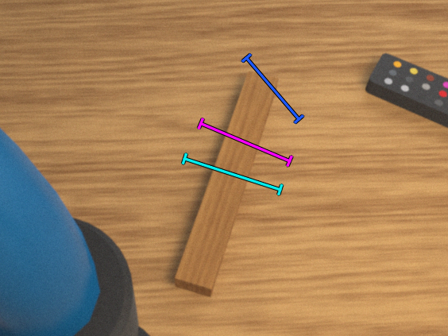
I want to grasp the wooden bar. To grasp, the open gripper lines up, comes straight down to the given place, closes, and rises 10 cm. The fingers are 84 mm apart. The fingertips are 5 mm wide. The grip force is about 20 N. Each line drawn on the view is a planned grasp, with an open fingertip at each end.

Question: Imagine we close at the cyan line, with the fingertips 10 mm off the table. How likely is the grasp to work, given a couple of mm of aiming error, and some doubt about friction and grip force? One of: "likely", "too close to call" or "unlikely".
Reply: likely
